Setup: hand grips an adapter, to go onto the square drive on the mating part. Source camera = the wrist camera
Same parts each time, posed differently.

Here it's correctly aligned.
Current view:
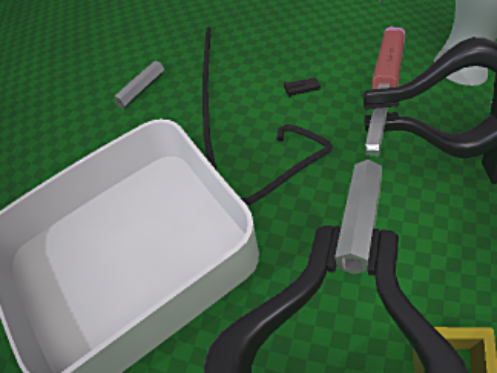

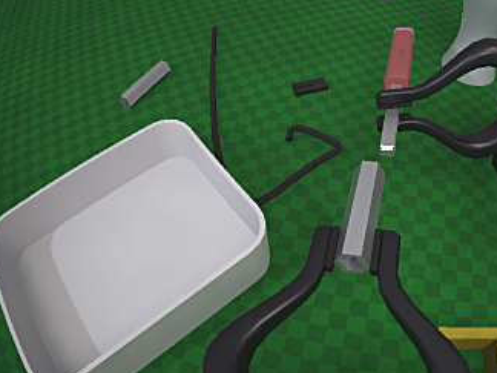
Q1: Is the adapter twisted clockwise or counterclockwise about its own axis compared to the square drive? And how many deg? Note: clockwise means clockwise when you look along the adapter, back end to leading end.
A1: Counterclockwise, 26°
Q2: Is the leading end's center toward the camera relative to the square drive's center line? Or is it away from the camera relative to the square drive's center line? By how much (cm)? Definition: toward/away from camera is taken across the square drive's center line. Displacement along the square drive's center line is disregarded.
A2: Away, 0.13 cm
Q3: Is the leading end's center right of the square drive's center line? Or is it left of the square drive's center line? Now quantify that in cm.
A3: Left, 0.59 cm
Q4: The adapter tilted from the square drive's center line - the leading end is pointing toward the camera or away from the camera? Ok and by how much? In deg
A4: 0°
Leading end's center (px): (370,171)
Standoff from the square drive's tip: 1.16 cm

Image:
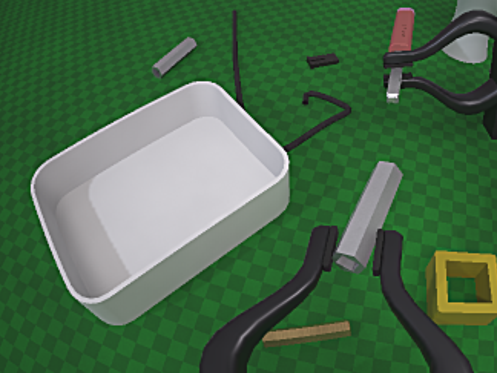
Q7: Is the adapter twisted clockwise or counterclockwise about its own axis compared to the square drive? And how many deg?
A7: Clockwise, 27°
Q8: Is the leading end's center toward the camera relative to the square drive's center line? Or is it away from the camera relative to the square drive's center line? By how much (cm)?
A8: Toward, 0.30 cm
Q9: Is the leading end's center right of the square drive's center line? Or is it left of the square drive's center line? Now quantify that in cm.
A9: Right, 0.29 cm
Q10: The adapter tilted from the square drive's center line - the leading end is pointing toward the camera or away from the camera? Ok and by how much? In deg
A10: Toward, 3°
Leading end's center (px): (388,171)
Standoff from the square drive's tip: 5.92 cm

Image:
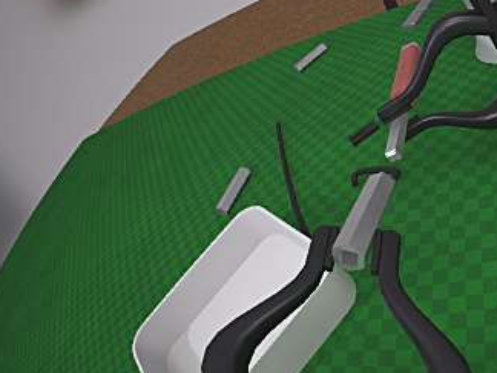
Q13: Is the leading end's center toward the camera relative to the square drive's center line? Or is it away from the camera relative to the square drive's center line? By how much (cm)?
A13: Toward, 0.30 cm
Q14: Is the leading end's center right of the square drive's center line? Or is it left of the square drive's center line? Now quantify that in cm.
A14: Left, 0.27 cm
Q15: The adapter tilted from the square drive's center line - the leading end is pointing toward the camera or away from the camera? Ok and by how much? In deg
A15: Away, 8°
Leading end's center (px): (382,184)
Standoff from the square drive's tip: 2.28 cm
